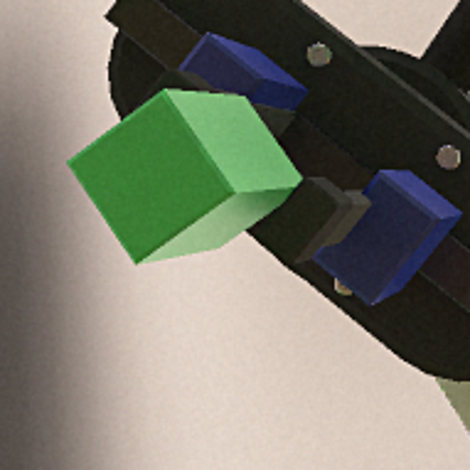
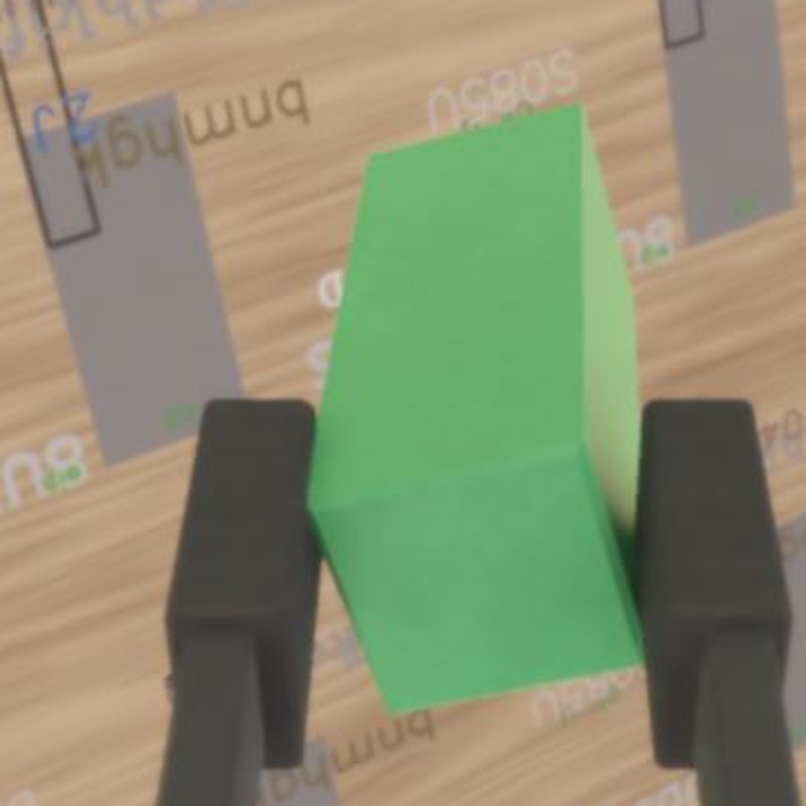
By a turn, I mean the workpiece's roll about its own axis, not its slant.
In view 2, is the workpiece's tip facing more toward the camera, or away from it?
away
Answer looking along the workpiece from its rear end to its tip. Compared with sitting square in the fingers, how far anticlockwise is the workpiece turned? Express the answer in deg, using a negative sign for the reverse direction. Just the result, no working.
16
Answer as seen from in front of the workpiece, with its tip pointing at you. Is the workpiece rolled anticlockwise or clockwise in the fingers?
clockwise
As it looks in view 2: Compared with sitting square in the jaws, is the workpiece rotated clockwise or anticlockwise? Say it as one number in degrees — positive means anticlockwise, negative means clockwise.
16
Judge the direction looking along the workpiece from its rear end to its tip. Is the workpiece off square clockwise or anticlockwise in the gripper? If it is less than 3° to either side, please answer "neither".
anticlockwise
